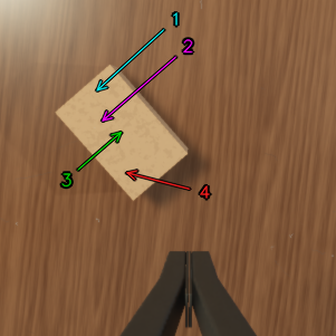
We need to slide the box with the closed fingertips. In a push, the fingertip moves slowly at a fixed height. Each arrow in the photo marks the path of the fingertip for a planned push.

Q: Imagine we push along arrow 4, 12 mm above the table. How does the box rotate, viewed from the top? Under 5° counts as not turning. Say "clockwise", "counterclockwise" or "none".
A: clockwise
